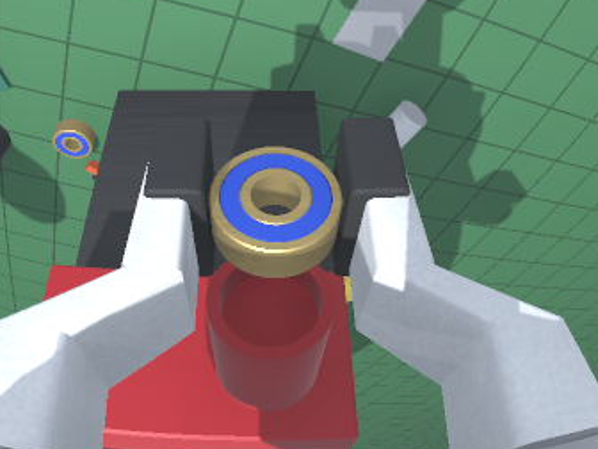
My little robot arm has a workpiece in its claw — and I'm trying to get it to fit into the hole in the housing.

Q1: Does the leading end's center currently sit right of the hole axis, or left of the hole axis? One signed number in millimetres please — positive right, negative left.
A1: -0.1
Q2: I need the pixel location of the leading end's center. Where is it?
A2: (274, 223)
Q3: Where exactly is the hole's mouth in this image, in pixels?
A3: (270, 299)
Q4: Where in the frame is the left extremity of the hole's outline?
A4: (219, 296)
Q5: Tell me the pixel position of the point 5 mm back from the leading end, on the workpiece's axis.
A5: (275, 205)
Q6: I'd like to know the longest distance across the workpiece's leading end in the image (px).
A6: 125 px
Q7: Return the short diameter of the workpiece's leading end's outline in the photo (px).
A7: 102 px
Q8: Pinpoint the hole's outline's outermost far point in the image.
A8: (273, 256)
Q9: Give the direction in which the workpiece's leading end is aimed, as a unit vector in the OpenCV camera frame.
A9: [0.00, 0.74, 0.68]
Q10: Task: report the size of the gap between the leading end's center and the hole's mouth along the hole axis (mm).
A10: 27.3 mm
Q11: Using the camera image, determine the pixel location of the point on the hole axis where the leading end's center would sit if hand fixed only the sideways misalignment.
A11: (274, 224)
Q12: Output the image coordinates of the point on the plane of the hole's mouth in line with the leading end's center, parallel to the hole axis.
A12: (270, 299)
